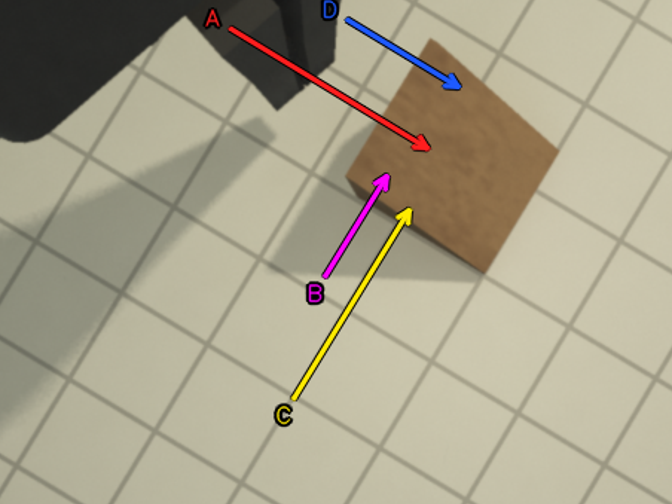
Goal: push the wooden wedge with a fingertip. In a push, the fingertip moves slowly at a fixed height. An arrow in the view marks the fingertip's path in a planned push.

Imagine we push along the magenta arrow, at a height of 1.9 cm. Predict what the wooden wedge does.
It slides, and turns clockwise by about 20° (seen from above).
